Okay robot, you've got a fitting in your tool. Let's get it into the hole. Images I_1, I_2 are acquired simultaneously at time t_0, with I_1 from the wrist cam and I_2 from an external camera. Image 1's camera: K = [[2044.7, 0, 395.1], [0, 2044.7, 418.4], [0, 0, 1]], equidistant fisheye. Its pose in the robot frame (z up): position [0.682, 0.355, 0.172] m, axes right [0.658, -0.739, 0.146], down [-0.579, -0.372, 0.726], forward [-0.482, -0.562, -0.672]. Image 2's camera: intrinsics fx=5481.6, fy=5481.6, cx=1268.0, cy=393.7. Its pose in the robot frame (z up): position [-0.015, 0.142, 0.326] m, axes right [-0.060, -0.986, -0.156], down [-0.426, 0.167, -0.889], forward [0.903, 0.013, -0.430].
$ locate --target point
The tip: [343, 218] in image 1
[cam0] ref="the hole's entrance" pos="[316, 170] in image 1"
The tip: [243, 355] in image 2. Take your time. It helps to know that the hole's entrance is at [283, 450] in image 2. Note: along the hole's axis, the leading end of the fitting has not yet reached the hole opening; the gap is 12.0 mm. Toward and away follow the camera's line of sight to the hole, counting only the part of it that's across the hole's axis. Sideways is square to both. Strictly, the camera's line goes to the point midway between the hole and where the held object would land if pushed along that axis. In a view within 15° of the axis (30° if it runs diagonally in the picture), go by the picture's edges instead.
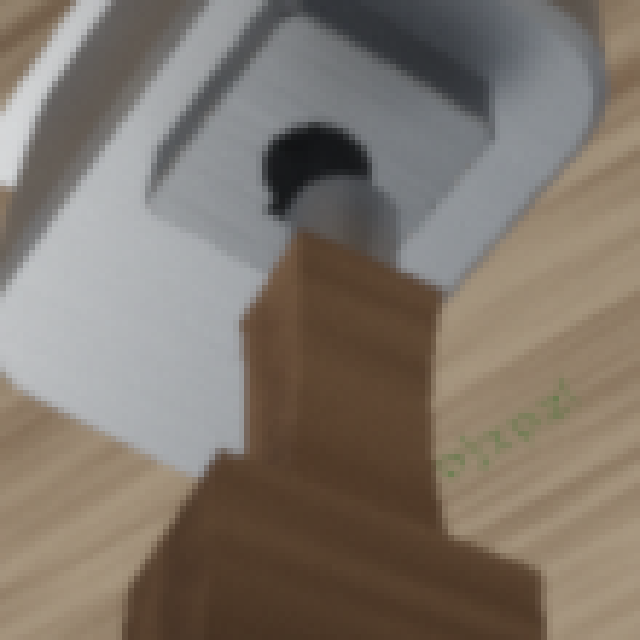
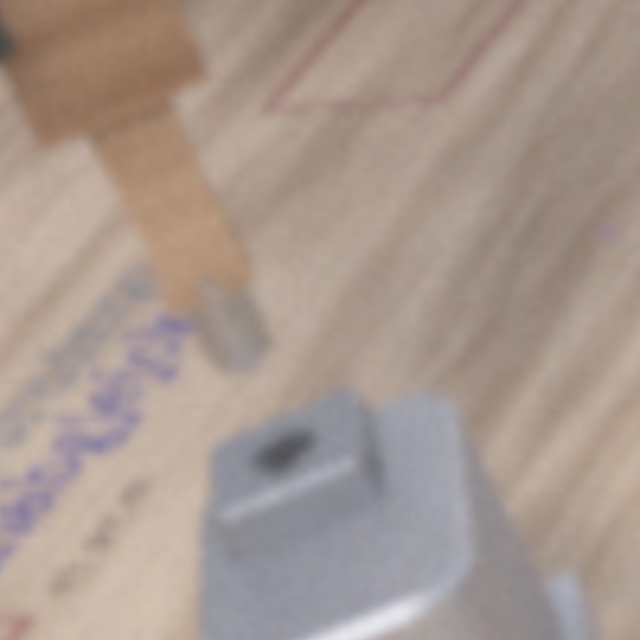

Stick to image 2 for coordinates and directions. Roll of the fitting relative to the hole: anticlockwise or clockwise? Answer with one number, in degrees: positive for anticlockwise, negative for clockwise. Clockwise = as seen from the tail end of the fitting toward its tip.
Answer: +6
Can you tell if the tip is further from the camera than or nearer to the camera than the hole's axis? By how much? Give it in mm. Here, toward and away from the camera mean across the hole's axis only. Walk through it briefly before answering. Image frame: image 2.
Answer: Image 2: tip at [243, 355], hole at [283, 450]
Image 1: tip at [343, 218], hole at [316, 170]
Let g be the gap along the axis, d the offset away from image 2's camera, and s the offset to the right in image 2
s ≈ 1.0 mm
In image 2 it looks 12.8 mm out along the axis: 0.93 g + 0.38 d = 12.8
In image 1 it looks 3.5 mm out along the axis: 0.56 g - 0.79 d + 0.27 s = 3.5
Solving: g = 12.0 mm, d = 4.4 mm
Final answer: further, 4.4 mm
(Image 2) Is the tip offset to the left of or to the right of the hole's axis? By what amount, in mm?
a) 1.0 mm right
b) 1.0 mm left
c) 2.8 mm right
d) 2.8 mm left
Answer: a
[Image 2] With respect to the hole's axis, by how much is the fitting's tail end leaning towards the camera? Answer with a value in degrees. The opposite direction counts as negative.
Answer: +1
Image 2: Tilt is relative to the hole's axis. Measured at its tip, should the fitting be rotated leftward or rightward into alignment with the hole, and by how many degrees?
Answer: Rightward, 2°
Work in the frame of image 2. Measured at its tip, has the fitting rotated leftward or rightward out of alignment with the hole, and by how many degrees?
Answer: Leftward, 2°
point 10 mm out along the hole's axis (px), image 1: [309, 241]
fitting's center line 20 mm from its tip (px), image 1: [338, 393]
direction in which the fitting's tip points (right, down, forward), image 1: [0.00, -0.67, 0.74]
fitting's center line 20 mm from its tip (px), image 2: [179, 219]
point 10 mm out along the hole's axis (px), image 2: [249, 384]
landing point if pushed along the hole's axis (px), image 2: [284, 435]
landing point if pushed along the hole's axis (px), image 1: [349, 133]
